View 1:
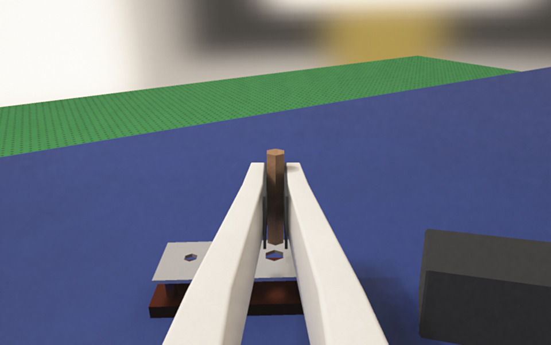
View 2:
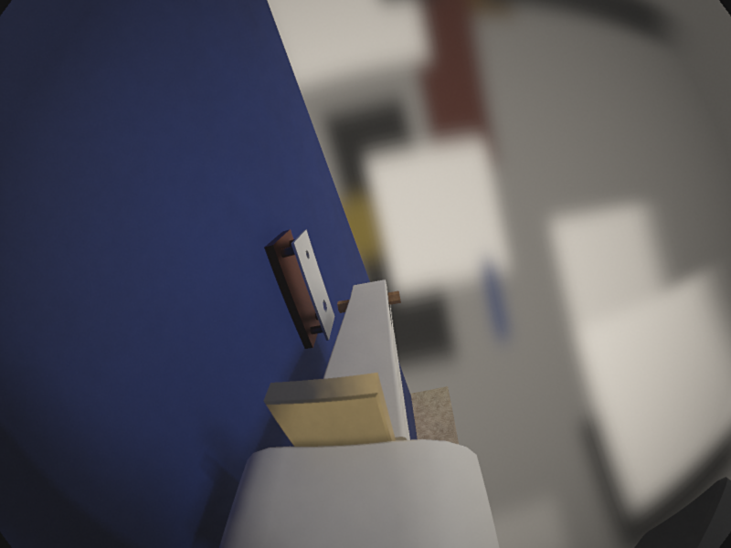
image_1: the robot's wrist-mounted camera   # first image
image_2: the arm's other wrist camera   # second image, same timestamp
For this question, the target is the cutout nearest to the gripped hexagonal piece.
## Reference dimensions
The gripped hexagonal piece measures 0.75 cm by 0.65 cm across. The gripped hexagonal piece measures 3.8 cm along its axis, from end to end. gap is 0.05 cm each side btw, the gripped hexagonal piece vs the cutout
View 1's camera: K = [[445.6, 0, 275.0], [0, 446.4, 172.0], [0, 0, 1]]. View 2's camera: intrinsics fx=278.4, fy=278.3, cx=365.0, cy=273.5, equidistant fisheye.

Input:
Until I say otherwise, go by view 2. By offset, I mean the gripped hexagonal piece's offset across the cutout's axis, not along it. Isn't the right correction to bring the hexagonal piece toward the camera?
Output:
No
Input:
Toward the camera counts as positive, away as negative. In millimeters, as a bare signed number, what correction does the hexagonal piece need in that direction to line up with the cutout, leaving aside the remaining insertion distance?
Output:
-3.1
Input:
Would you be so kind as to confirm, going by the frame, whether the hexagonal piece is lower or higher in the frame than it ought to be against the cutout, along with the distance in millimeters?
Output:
Lower, 2.5 mm
